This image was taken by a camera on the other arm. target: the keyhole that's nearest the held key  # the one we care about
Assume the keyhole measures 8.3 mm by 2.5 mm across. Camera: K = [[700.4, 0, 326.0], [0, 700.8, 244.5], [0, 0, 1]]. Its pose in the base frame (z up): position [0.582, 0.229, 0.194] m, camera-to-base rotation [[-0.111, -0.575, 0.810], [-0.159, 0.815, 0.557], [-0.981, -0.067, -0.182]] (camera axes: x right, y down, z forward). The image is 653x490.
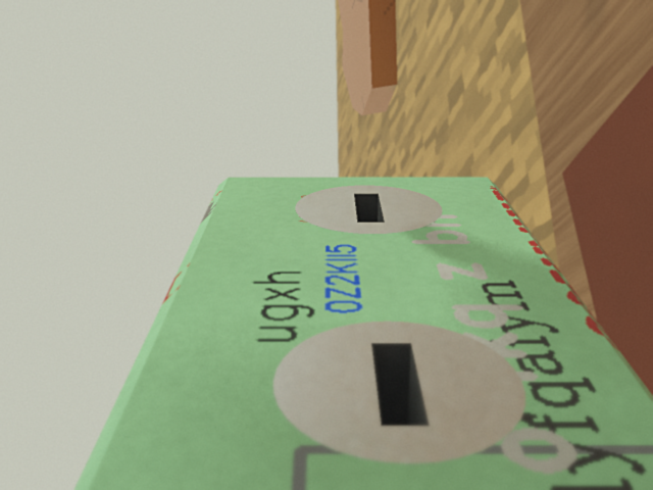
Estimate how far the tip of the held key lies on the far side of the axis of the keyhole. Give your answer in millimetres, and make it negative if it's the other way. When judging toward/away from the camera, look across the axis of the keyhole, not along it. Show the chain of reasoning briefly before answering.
Tip at (369, 109), keyhole at (368, 207)
Gap along the axis ≈ 10.1 mm
Pushed straight in, it lands at (366, 221)
Its miss has a component of 13.5 px nearer to the camera
Scale that way ≈ 3.63 px/mm
Offset = 13.5 / 3.63 = 3.7 mm
Answer: -3.7
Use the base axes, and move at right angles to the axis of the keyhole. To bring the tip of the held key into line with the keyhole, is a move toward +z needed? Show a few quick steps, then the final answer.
Move to the right ≈ 0.1 mm, along [-0.17, -0.17, -0.97]
Move further from the camera ≈ 3.7 mm, along [0.96, 0.20, -0.20]
z: 0.1 × -0.97 + 3.7 × -0.2 = -0.8 mm
Answer: no
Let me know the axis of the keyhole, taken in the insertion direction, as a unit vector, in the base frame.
[-0.22, 0.97, -0.13]
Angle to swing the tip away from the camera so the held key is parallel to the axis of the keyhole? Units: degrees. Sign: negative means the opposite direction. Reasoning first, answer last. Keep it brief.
If it were straight, the held key would be seen about 79° from end-on
It's seen about 72° from end-on
Its rear end leans 79 - 72 = 7° nearer to the camera, so its tip points further from the camera
Answer: -7
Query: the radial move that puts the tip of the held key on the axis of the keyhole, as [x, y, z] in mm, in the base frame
[3.5, 0.7, -0.9]
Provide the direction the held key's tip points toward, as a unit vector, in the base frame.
[-0.13, 0.97, -0.21]
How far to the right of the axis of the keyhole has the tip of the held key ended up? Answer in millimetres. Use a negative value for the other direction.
-0.1
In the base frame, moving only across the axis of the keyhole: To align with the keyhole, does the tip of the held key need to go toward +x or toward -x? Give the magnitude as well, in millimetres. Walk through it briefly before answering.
Move to the right ≈ 0.1 mm, along [-0.17, -0.17, -0.97]
Move further from the camera ≈ 3.7 mm, along [0.96, 0.20, -0.20]
x: 0.1 × -0.17 + 3.7 × 0.96 = 3.5 mm
Answer: 3.5 mm +x
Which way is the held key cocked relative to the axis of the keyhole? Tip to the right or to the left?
right
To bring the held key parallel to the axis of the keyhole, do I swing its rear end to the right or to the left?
right
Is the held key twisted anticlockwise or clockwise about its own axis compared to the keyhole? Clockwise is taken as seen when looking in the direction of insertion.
anticlockwise
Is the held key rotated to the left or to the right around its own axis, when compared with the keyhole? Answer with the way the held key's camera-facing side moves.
right
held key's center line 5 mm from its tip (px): (366, 50)
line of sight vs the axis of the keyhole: 71°
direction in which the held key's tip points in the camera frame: [0.07, 0.88, 0.48]
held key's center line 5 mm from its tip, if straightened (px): (370, 49)
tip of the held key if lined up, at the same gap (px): (370, 101)
